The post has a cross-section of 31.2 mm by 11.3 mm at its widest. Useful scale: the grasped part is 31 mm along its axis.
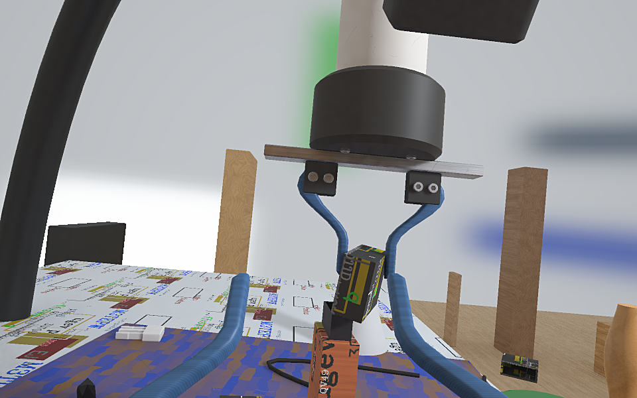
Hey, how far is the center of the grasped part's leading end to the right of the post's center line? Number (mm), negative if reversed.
9.3
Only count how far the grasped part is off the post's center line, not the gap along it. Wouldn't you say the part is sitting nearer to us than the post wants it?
Yes
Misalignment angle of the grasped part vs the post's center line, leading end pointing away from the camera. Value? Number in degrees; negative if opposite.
7.0
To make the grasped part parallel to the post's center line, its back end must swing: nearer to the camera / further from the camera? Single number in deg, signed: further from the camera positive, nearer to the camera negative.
7.0
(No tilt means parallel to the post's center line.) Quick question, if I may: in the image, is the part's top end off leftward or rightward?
It is off 7.7° rightward.
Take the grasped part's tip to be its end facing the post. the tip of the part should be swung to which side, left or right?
right
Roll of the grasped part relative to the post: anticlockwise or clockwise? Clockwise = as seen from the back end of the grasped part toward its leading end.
Clockwise
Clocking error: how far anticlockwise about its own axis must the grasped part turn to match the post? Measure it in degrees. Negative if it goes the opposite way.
25.9
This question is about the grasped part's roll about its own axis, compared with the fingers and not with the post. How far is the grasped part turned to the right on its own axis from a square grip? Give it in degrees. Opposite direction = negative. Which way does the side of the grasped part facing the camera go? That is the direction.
-22.8
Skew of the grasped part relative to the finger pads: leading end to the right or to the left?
Left
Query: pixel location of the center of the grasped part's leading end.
(355, 308)
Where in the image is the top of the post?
(337, 307)
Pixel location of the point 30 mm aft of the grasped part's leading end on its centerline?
(368, 253)
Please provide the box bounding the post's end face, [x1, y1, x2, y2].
[323, 300, 353, 315]
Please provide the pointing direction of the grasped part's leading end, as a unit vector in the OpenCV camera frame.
[-0.22, 0.97, 0.10]
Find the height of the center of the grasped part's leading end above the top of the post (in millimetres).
2.9 mm
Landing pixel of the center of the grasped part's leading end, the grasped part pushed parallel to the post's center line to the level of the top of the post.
(354, 314)
